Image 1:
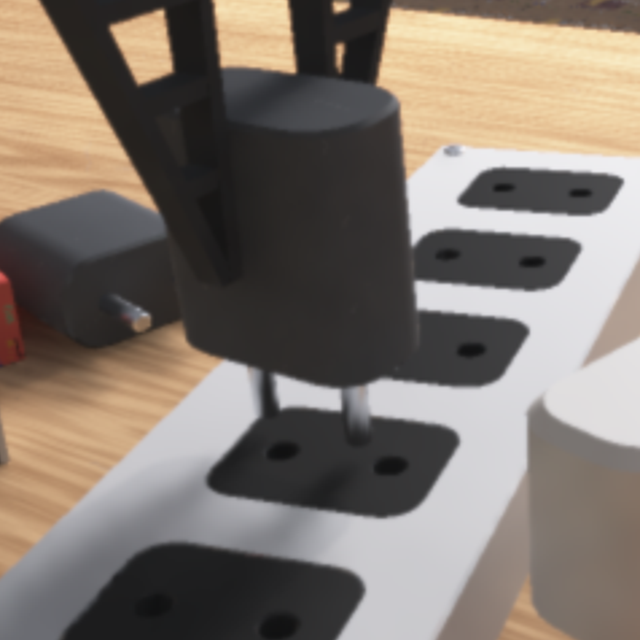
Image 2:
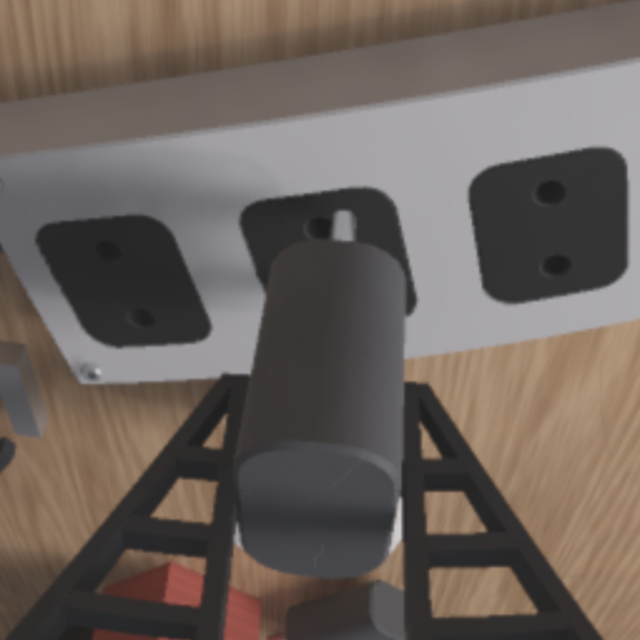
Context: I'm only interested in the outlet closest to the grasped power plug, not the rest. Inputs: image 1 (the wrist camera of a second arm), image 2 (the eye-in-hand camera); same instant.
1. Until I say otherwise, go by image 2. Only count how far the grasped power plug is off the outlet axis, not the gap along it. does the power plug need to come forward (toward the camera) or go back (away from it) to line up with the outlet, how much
back, 5.7 mm
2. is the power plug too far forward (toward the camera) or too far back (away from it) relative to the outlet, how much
too far forward, 5.7 mm
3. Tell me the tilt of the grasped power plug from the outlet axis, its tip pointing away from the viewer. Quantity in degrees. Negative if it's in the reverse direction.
0
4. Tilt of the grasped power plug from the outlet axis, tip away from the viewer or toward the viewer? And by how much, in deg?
0 deg
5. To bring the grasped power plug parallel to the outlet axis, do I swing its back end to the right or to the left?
right
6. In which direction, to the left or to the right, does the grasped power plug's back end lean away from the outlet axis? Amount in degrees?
left, 3 deg
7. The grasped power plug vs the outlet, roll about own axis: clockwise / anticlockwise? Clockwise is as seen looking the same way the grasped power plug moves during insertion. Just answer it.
clockwise
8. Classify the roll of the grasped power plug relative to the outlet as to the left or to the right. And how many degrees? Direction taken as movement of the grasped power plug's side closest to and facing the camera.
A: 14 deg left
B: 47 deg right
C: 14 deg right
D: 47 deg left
C
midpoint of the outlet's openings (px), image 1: (334, 458)
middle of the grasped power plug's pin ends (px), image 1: (312, 427)
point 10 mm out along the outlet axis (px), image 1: (329, 404)
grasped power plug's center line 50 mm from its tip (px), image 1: (274, 137)
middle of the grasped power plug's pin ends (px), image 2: (342, 256)
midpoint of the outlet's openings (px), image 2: (330, 265)
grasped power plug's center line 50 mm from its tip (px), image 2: (318, 486)
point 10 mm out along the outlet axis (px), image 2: (329, 303)
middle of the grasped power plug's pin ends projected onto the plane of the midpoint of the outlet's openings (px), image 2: (342, 244)
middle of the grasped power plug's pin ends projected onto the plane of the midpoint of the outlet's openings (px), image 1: (314, 444)
